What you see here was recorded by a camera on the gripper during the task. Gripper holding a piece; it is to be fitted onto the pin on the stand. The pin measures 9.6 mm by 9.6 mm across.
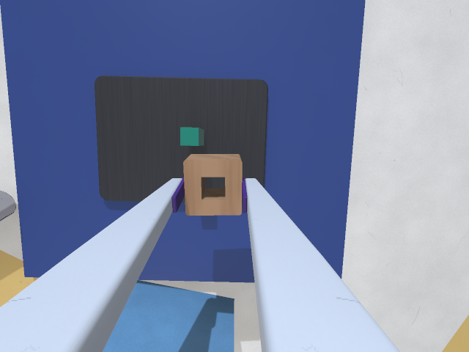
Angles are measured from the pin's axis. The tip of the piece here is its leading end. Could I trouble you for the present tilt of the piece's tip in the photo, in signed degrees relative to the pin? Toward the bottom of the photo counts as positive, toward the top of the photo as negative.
-6°
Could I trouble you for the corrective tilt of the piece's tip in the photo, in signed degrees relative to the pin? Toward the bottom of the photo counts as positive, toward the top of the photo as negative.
+6°
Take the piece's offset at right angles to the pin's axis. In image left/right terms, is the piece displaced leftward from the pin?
No
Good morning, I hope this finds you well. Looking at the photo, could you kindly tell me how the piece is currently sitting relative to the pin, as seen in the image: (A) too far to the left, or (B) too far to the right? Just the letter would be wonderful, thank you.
B
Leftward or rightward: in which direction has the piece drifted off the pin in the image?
Rightward
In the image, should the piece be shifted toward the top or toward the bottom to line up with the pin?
Toward the top
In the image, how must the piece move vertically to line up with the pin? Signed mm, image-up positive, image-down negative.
+21.9 mm
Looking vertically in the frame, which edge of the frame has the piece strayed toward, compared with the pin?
The bottom edge
